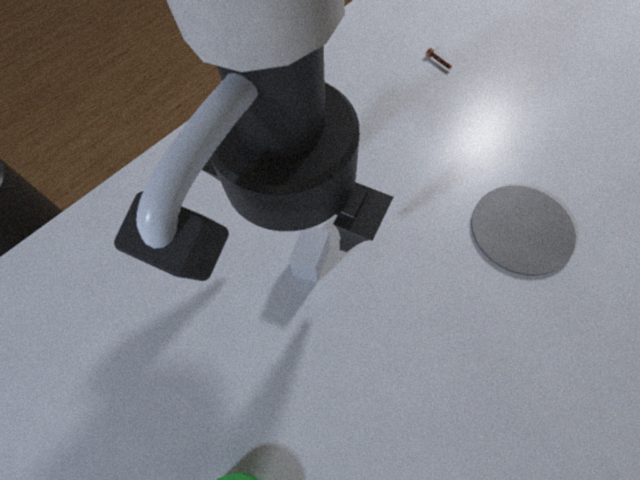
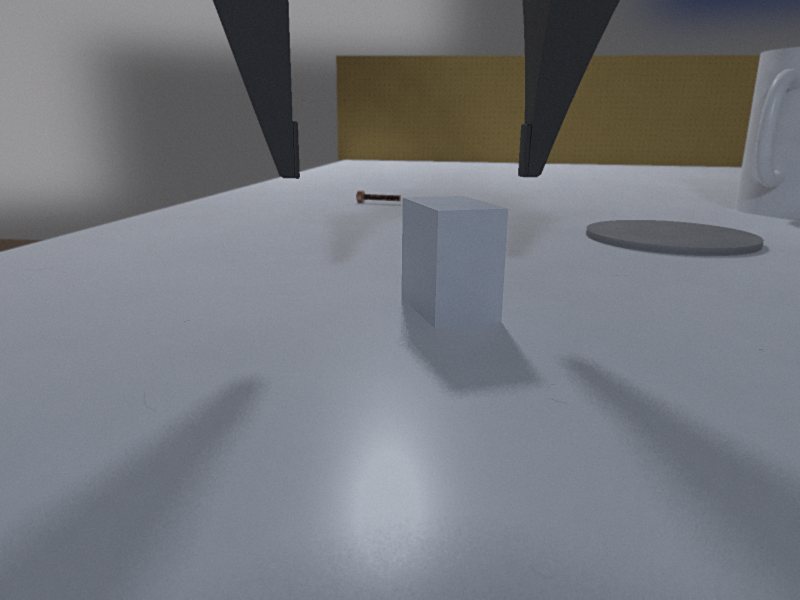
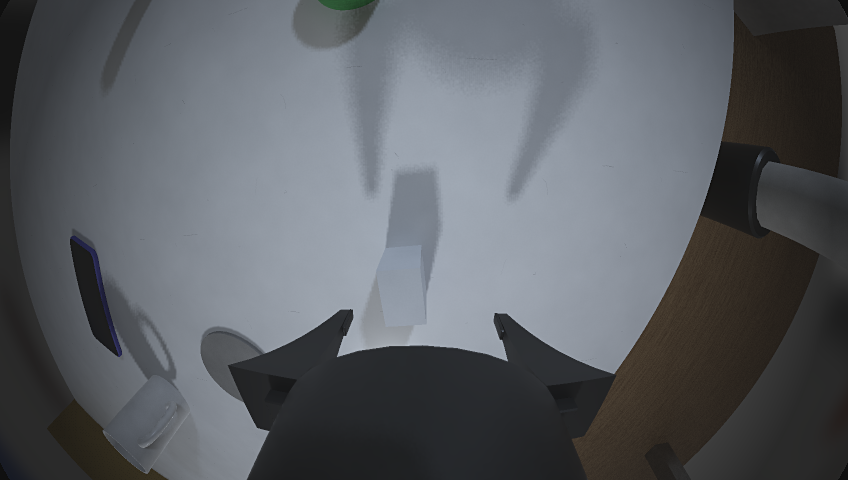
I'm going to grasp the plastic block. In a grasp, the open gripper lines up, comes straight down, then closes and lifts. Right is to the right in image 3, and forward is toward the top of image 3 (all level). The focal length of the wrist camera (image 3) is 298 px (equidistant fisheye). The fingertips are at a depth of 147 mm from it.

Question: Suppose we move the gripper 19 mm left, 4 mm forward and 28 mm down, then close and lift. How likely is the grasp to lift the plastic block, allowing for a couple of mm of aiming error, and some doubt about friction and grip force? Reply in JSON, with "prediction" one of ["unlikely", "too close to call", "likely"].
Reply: {"prediction": "likely"}

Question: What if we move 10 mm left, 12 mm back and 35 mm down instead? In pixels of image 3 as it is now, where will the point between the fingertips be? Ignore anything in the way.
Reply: [408, 302]

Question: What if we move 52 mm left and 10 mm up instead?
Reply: [318, 322]
